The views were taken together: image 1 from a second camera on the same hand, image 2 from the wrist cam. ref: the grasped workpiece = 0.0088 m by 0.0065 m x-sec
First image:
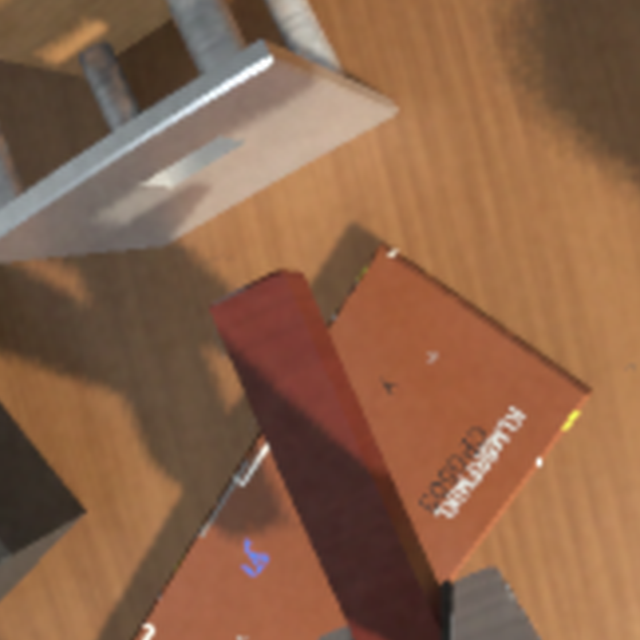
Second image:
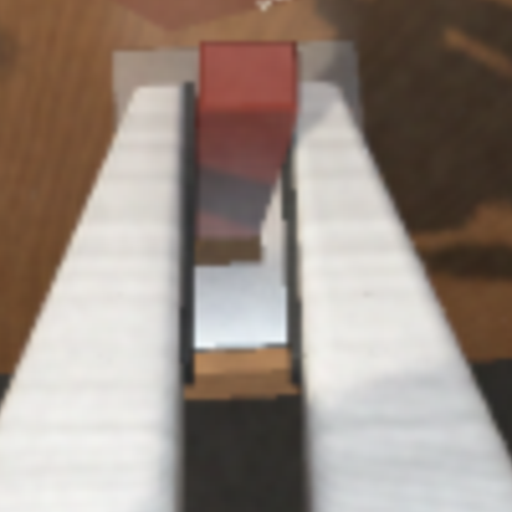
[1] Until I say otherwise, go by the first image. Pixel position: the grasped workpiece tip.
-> [254, 285]

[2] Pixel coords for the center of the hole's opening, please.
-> [194, 162]

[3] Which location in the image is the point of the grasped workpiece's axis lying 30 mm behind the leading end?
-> [371, 552]

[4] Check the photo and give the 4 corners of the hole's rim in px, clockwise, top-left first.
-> [139, 185], [219, 136], [247, 141], [172, 186]

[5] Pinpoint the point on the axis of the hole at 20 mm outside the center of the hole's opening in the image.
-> [278, 334]

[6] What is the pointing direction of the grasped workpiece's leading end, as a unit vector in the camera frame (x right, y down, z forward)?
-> [-0.40, -0.92, -0.03]

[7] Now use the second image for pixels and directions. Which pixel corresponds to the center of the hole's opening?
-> [228, 239]

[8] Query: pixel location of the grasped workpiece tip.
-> [226, 214]

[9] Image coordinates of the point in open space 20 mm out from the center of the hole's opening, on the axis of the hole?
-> [226, 206]

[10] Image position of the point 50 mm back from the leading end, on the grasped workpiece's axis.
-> [241, 123]

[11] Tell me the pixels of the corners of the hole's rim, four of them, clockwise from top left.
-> [193, 216], [260, 212], [263, 263], [195, 266]

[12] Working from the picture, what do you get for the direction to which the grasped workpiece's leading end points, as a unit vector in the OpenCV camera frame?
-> [-0.05, 0.40, 0.92]

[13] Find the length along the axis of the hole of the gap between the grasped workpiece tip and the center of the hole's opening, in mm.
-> 14 mm

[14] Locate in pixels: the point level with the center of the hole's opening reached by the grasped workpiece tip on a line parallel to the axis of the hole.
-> [228, 237]

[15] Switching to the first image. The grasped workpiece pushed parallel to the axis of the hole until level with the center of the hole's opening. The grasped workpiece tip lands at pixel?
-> [195, 163]

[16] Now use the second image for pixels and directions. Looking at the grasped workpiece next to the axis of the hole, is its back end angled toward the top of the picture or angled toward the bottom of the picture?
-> down

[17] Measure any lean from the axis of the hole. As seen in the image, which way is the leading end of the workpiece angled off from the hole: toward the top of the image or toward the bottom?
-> top

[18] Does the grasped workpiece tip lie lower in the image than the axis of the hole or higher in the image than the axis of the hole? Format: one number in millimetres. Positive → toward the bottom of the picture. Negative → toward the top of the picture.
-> 0

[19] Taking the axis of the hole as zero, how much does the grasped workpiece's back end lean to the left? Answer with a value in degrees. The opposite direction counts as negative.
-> -2
